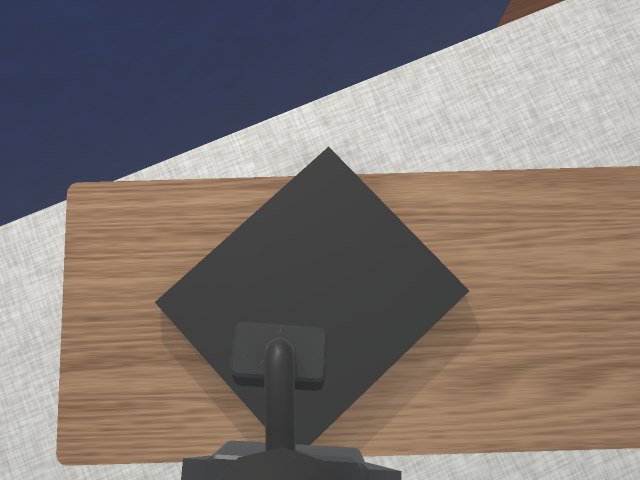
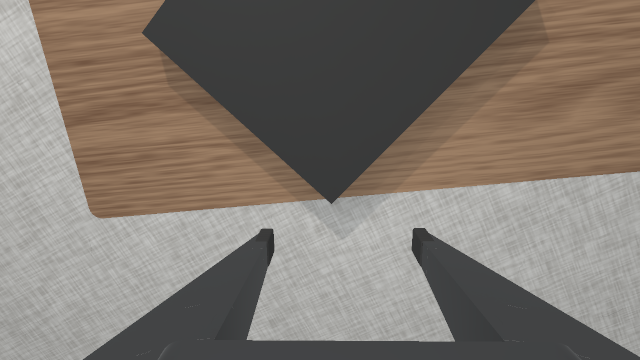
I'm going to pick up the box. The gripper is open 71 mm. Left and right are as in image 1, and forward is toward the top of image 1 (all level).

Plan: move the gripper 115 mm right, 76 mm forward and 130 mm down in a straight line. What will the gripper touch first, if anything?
The box
